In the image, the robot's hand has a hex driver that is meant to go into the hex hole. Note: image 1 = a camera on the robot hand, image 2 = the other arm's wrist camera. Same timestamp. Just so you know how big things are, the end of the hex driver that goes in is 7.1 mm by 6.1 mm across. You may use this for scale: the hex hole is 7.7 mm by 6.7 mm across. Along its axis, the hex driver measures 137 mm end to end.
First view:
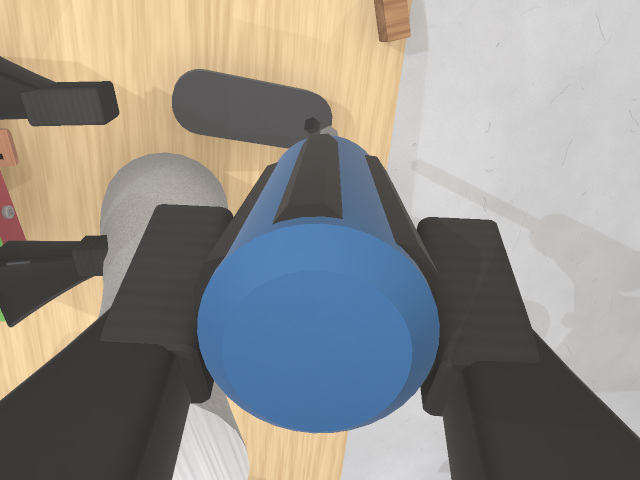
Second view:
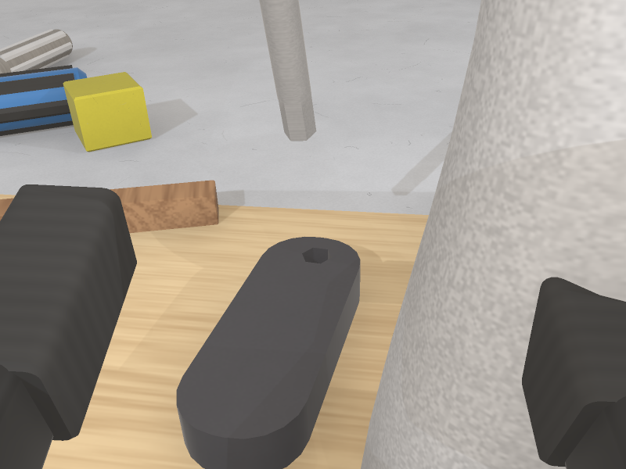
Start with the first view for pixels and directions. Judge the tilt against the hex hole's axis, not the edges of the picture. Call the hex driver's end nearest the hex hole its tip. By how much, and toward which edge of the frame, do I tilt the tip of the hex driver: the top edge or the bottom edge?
4° toward the top edge

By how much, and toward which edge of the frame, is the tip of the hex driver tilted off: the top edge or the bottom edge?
4° toward the bottom edge

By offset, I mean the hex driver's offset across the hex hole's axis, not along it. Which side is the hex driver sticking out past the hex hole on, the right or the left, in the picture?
left

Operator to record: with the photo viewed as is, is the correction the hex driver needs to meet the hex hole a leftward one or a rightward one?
Rightward

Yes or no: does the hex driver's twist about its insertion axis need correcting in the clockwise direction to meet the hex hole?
Yes

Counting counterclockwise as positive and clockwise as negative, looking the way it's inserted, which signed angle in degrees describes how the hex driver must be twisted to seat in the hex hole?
-9°

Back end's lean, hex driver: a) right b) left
b

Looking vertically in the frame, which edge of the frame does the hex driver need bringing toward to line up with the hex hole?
The bottom edge
